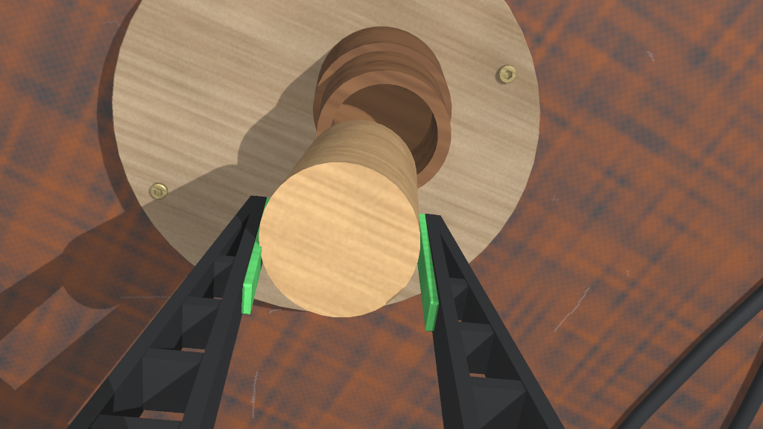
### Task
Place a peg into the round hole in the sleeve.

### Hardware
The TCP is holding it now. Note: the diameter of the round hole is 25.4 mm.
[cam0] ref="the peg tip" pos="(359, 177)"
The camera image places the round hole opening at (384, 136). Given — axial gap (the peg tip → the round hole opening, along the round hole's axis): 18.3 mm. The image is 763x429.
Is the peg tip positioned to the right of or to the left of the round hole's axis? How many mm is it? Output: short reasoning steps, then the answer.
Tip at (359, 177), round hole at (384, 136)
Gap along the axis ≈ 18.3 mm
Pushed straight in, it lands at (359, 147)
Its miss has a component of 24.7 px to the left
Scale that way ≈ 4.24 px/mm
Offset = 24.7 / 4.24 = 5.8 mm
So: Left, 5.8 mm
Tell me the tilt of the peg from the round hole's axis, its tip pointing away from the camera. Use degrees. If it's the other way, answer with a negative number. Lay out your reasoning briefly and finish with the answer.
If it were straight, the peg would be seen about 23° from end-on
It's seen about 12° from end-on
Its rear end leans 23 - 12 = 11° nearer to the camera, so its tip points further from the camera
So: 11
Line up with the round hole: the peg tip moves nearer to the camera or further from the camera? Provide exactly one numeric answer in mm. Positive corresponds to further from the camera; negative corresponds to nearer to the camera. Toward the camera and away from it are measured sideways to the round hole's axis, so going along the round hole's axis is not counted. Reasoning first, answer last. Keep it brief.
Tip at (359, 177), round hole at (384, 136)
Gap along the axis ≈ 18.3 mm
Pushed straight in, it lands at (359, 147)
Its miss has a component of 10.5 px further from the camera
Scale that way ≈ 4.0 px/mm
Offset = 10.5 / 4.0 = 2.6 mm
So: -2.6
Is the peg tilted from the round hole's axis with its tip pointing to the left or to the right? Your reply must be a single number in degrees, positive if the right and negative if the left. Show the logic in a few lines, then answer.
Tip at (359, 177)
30 mm back along its center line: (348, 211)
If it were straight, that would be at (357, 242)
The difference has a component of 8.2 px to the left
At about 5.6 px/mm, that's 8.2 / 5.6 = 1.5 mm
Its rear end leans asin(1.5 / 30) = 3° that way, so its tip points to the right
So: 3
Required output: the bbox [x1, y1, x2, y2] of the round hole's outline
[330, 84, 437, 185]
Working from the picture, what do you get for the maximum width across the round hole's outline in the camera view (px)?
108 px
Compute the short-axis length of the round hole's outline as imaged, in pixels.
101 px
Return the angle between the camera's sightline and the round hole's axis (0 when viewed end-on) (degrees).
20°
